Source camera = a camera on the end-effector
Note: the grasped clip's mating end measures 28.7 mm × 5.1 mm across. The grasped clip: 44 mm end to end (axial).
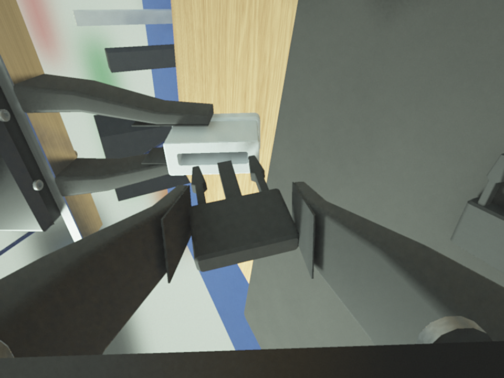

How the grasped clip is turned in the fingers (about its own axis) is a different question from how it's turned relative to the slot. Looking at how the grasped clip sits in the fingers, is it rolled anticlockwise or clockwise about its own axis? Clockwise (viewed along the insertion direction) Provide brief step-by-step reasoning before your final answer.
Across its tip, its midline runs from (193, 171) to (255, 159)
Square in the fingers, that would run from (192, 170) to (255, 160)
So it's rolled about 2° anticlockwise
Final answer: anticlockwise
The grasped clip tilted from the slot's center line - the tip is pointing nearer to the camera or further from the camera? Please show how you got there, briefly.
Tip at (224, 165)
30 mm back along its center line: (239, 219)
If it were straight, that would be at (219, 210)
The difference has a component of 8.6 px further from the camera
At about 2.38 px/mm, that's 8.6 / 2.38 = 3.6 mm
Its rear end leans asin(3.6 / 30) = 7° that way, so its tip points nearer to the camera
Final answer: nearer
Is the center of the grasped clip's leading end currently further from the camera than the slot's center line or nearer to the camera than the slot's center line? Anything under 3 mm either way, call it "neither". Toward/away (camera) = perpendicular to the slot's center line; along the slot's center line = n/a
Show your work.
Tip at (224, 165), slot at (212, 158)
Gap along the axis ≈ 3.3 mm
Pushed straight in, it lands at (225, 161)
Its miss has a component of 1.1 px further from the camera
Scale that way ≈ 2.12 px/mm
Offset = 1.1 / 2.12 = 0.5 mm
Final answer: neither
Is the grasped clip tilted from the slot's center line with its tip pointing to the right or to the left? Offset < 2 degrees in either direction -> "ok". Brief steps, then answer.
Tip at (224, 165)
30 mm back along its center line: (239, 219)
If it were straight, that would be at (219, 210)
The difference has a component of 21.7 px to the right
At about 3.03 px/mm, that's 21.7 / 3.03 = 7.2 mm
Its rear end leans asin(7.2 / 30) = 14° that way, so its tip points to the left
Final answer: left
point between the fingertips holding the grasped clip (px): (241, 206)
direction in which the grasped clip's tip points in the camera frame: [-0.24, -0.66, 0.71]
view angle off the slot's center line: 28 degrees
